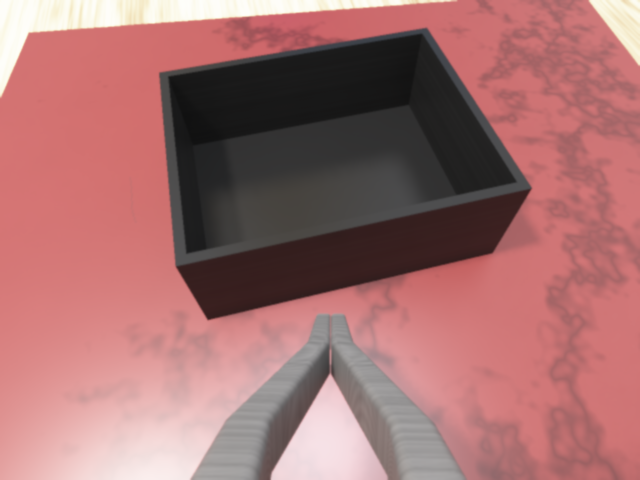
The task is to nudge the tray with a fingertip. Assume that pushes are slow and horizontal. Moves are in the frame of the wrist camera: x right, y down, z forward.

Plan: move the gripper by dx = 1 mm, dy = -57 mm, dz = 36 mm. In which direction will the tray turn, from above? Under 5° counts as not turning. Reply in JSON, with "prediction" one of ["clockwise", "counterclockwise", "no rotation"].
{"prediction": "no rotation"}

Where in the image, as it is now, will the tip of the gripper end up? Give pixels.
[330, 173]

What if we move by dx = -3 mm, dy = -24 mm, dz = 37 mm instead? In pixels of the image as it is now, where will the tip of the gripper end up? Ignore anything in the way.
[321, 254]
